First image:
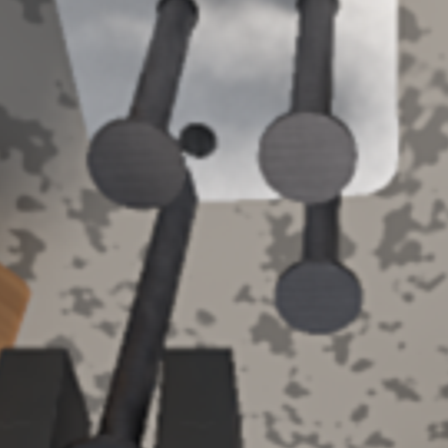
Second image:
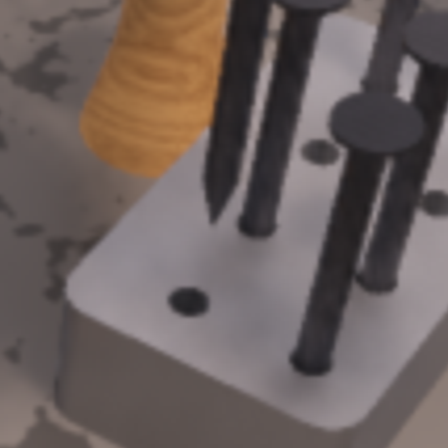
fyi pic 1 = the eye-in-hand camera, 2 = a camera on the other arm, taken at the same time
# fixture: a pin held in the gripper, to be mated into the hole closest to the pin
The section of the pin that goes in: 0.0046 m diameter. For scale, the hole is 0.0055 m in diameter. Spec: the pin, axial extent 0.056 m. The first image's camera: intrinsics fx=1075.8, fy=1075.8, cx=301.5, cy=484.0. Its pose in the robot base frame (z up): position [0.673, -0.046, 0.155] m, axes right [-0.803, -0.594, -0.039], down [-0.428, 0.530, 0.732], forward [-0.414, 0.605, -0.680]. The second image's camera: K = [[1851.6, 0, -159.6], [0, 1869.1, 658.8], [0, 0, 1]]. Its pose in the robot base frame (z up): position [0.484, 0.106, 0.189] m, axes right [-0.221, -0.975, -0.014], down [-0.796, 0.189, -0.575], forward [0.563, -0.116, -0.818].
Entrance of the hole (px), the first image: (198, 140)
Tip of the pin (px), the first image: (187, 169)
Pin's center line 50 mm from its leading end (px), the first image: (119, 439)
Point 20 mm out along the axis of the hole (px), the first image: (181, 223)
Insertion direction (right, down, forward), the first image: [0.04, -0.73, 0.68]
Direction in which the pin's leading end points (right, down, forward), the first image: [0.06, -0.72, 0.69]
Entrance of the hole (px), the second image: (189, 301)
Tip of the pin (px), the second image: (213, 223)
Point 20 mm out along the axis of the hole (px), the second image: (212, 178)
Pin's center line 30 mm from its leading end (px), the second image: (250, 10)
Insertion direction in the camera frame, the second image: [0.01, 0.57, 0.82]
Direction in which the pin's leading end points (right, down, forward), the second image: [0.02, 0.59, 0.81]
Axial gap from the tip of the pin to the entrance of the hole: 11.3 mm
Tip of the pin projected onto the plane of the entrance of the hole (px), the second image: (199, 291)
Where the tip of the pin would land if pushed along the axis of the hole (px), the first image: (196, 124)
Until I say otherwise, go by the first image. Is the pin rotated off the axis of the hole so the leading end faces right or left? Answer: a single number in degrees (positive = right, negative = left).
+1
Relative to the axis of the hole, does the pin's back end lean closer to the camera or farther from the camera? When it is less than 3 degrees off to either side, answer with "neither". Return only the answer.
neither
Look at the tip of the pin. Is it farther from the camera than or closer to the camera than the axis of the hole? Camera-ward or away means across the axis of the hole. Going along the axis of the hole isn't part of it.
Closer
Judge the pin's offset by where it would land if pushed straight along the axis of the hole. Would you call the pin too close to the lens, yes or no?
Yes
